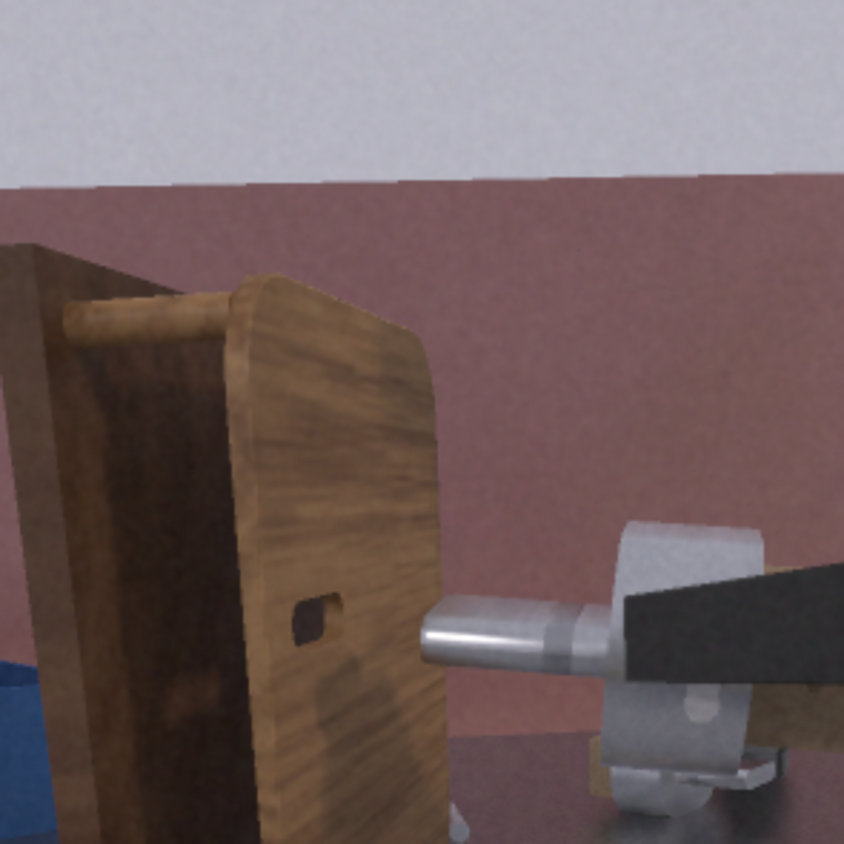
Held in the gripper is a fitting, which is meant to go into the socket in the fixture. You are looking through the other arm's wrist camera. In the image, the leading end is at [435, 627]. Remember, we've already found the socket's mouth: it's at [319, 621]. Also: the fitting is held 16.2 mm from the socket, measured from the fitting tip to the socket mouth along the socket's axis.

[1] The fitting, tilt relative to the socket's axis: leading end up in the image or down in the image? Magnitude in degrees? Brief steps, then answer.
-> Leading end at [435, 627]
20 mm back along its center line: [590, 638]
If it were straight, that would be at [590, 625]
The difference has a component of 13.7 px down in the image
At about 8.1 px/mm, that's 13.7 / 8.1 = 1.7 mm
Its back end leans asin(1.7 / 20) = 5° that way, so its leading end points up in the image
So: Up, 5°
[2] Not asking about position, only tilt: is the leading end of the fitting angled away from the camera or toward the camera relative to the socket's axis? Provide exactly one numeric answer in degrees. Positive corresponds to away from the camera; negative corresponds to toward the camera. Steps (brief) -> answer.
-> If it were straight, the fitting would be seen about 77° from end-on
It's seen about 80° from end-on
Its back end leans 80 - 77 = 3° away from the camera, so its leading end points toward the camera
So: -3
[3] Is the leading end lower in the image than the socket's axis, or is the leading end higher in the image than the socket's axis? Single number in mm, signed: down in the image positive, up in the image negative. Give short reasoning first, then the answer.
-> Leading end at [435, 627], socket at [319, 621]
Gap along the axis ≈ 16.2 mm
Pushed straight in, it lands at [315, 628]
Its miss has a component of 7.8 px down in the image
Scale that way ≈ 7.77 px/mm
Offset = 7.8 / 7.77 = 1.0 mm
So: 1.0
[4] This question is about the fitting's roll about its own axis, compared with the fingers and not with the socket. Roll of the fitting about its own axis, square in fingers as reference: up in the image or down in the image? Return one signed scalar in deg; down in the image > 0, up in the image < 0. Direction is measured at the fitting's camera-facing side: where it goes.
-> 13
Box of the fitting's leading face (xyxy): [420, 595, 449, 660]
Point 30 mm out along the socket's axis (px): [543, 617]
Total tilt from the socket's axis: 6°
